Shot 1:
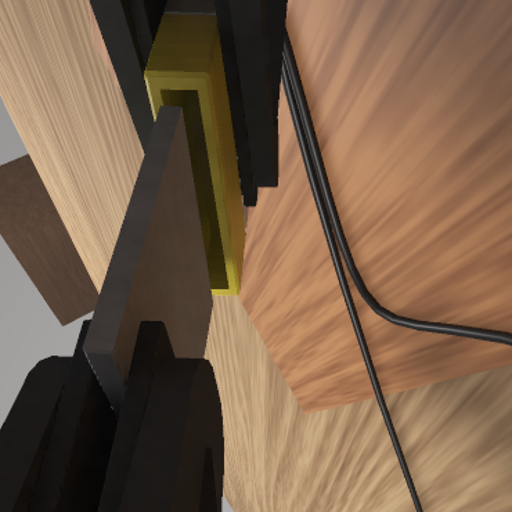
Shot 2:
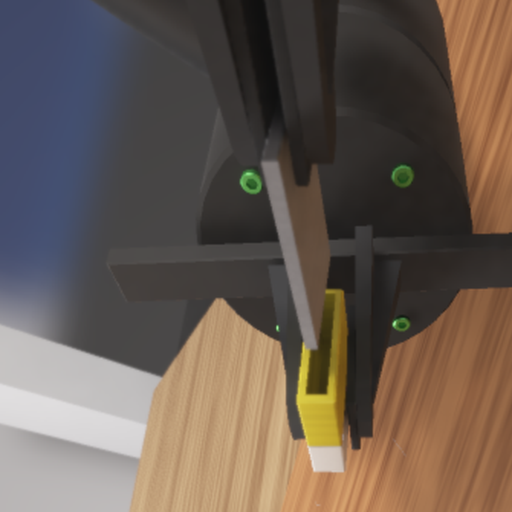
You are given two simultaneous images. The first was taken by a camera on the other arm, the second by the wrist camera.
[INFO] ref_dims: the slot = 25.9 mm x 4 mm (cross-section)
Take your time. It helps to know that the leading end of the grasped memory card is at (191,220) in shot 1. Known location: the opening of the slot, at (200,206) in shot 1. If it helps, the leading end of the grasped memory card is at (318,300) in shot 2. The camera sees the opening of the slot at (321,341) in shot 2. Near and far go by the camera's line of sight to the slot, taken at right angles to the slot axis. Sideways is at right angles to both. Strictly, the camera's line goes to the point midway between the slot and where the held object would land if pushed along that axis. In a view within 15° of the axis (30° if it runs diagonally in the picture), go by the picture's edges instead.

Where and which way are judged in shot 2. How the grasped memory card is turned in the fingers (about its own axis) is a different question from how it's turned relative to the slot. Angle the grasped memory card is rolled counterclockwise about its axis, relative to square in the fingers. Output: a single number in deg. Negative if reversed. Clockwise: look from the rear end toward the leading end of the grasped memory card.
-2
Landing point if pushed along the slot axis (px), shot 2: (323,330)
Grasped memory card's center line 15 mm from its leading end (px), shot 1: (171,311)
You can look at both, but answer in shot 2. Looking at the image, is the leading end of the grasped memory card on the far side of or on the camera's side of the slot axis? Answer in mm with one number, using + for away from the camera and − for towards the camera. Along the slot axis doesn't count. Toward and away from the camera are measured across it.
2.8
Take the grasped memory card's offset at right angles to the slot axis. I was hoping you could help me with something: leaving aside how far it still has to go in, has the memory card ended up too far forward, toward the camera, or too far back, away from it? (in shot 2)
back
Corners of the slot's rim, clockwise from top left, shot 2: (315,293), (335,293), (327,395), (305,395)
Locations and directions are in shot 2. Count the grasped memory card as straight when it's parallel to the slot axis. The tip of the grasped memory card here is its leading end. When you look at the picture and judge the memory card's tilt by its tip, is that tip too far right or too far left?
The tip is too far right.
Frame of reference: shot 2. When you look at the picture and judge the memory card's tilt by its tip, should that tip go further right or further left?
The tip should go further left.
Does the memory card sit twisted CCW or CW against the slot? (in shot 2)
It sits twisted 2° CW.
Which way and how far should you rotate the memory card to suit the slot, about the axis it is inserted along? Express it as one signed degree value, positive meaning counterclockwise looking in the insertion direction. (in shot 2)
+2°
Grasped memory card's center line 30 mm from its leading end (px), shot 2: (285,121)
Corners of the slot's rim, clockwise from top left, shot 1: (159,89), (197,90), (229,289), (202,288)
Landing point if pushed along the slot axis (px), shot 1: (198,184)
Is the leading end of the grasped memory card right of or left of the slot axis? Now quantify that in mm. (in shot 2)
Right, 0.8 mm
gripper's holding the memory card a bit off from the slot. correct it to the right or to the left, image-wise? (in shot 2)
to the left
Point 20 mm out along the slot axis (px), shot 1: (181,317)
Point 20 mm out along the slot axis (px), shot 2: (306,248)
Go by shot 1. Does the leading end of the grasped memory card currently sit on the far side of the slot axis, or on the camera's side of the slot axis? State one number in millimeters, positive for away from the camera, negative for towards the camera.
-2.8
